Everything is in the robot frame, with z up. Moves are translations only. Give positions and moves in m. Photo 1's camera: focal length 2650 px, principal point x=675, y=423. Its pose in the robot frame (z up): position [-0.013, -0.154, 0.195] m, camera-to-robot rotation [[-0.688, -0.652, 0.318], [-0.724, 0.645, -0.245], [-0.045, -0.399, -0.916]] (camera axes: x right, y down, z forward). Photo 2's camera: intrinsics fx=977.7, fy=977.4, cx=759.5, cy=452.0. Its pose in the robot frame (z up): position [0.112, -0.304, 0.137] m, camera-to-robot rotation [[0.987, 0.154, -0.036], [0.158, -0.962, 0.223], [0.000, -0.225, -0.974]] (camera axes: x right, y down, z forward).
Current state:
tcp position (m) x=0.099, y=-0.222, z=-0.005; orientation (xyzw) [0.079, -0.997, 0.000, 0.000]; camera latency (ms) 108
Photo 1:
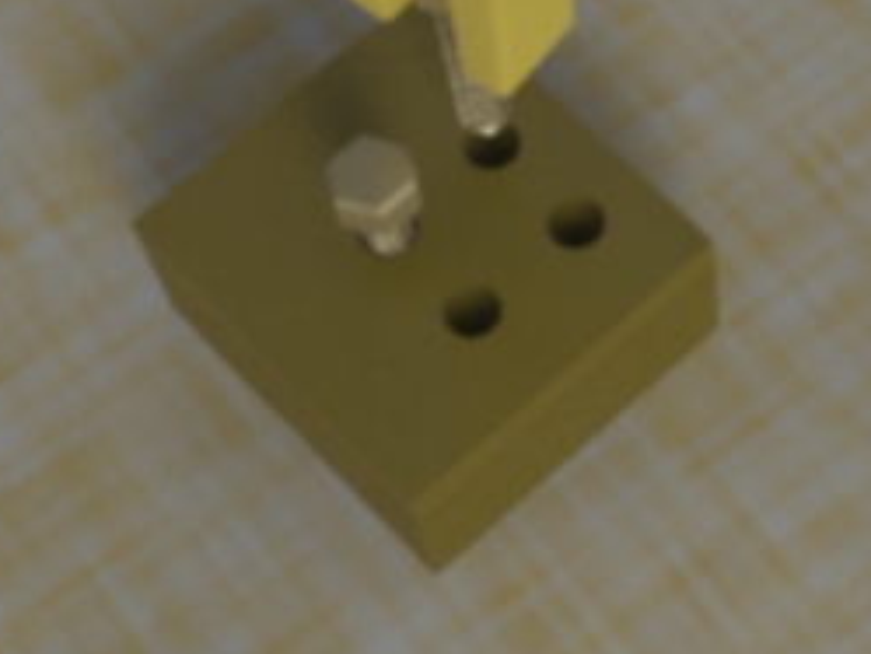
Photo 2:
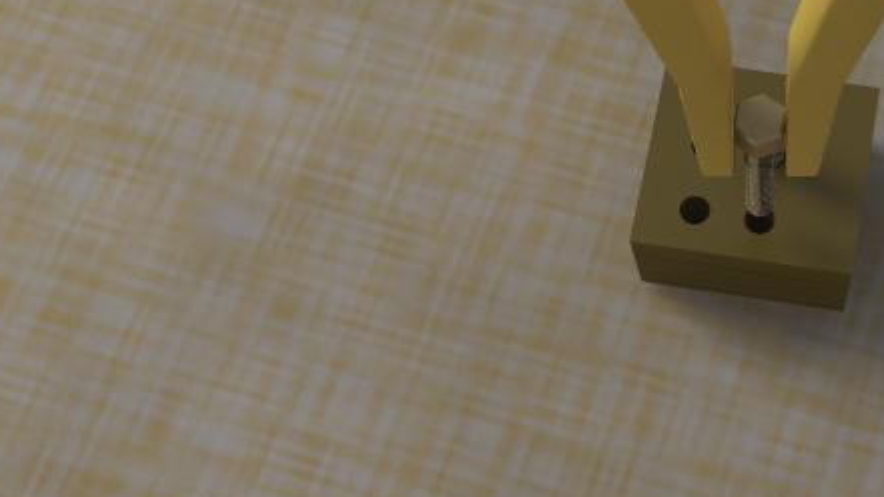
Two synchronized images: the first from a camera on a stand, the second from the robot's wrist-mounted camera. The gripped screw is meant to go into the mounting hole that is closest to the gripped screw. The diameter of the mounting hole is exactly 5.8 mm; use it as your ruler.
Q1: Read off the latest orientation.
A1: [0.079, -0.997, 0.000, 0.000]

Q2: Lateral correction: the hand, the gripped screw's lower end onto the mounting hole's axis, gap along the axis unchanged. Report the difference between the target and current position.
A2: x=0.000, y=0.000, z=0.000

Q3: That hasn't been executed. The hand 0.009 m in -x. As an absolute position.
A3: x=0.090, y=-0.222, z=-0.005
